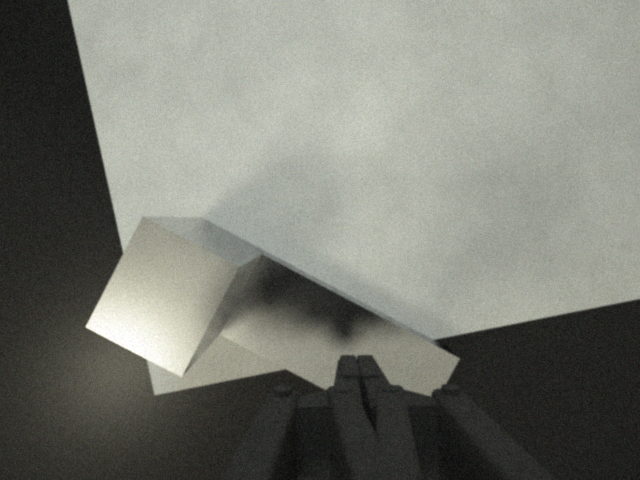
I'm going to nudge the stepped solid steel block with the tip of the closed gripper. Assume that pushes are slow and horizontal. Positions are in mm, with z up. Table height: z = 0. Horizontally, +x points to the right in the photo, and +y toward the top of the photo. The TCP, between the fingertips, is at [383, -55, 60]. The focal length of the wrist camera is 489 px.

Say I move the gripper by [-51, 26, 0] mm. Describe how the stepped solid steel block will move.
It slides along with almost no turn.

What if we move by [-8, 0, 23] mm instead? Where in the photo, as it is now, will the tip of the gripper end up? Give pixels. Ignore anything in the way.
[332, 414]
